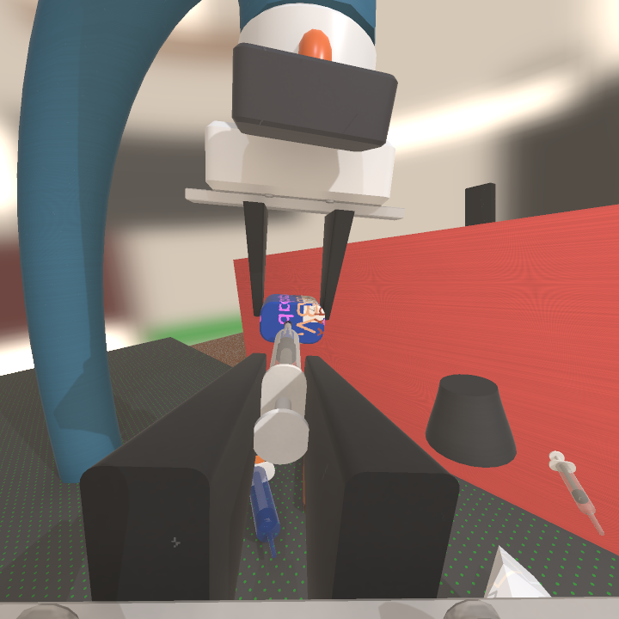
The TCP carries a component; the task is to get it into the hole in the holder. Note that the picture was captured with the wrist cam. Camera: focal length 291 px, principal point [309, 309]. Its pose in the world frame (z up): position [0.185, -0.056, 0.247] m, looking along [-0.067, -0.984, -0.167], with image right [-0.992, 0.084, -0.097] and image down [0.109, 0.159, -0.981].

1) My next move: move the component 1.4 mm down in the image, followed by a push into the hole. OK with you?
Yes. It's already straight, so go ahead.
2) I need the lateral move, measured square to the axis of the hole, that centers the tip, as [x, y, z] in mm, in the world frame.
[0.1, -0.1, -1.4]
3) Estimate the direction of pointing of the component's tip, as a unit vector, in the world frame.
[-0.03, -1.00, 0.05]
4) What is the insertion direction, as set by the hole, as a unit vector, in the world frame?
[0.00, -1.00, 0.04]
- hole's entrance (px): [287, 324]
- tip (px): [288, 326]
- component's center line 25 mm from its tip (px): [287, 340]
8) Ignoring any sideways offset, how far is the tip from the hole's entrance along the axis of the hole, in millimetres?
Hard to tell from nearly end-on: about 6 to 24 mm. A side view would settle it.
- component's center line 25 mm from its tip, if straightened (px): [288, 339]
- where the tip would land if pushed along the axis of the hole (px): [287, 322]
